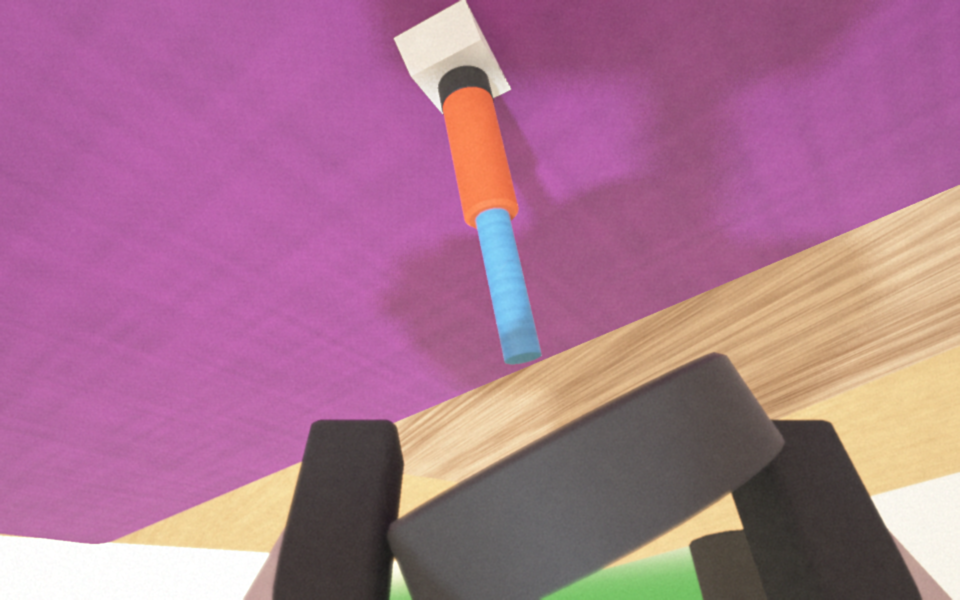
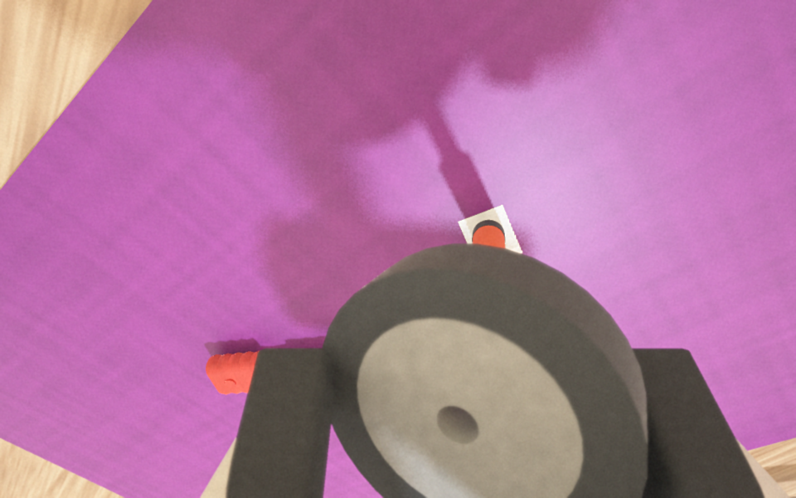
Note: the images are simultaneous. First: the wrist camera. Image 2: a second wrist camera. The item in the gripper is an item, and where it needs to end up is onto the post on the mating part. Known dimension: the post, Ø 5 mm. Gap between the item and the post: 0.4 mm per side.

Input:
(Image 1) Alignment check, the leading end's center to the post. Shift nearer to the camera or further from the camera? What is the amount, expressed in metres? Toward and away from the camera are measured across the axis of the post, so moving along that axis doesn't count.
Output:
Further, 0.0023 m
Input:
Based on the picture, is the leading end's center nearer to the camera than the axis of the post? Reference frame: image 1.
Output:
Yes
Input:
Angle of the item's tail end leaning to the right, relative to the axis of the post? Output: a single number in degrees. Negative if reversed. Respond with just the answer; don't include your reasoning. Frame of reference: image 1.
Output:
15.9
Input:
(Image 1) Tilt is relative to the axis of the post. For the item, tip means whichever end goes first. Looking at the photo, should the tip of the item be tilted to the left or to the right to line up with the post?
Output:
To the right.
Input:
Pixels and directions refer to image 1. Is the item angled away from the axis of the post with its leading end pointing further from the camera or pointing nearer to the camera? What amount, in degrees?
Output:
Nearer, 3.7°
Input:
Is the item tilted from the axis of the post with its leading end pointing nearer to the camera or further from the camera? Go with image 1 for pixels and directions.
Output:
Nearer
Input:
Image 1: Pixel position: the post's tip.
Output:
(523, 358)
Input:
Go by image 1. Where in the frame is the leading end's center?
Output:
(553, 440)
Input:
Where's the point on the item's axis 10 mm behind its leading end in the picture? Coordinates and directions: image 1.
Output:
(596, 521)
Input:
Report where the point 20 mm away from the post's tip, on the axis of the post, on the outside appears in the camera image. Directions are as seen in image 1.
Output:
(558, 519)
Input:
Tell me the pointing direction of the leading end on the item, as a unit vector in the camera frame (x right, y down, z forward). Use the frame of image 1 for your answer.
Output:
[-0.45, -0.84, 0.31]
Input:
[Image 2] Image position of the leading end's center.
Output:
(481, 379)
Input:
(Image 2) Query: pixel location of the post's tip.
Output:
(489, 326)
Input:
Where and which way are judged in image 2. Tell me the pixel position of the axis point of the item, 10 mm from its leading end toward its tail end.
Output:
(458, 421)
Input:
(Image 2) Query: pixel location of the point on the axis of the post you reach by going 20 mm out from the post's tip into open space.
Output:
(490, 407)
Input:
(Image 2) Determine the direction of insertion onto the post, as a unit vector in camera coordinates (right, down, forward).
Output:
[0.18, -0.37, 0.91]
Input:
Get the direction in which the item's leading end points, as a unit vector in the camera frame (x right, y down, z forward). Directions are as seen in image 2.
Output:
[0.45, -0.31, 0.84]
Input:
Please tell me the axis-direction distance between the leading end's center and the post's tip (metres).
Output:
0.0113 m
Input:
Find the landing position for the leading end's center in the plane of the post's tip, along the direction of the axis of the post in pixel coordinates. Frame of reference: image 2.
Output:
(481, 338)
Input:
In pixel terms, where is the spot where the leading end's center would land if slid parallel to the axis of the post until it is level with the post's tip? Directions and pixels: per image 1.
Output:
(533, 351)
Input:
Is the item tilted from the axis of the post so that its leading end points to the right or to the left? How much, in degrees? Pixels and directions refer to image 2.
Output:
Right, 16.1°
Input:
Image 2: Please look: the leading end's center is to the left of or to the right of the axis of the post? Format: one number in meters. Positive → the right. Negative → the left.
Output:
-0.0013
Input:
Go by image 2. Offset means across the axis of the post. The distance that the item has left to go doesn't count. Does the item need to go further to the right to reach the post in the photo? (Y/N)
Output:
Y
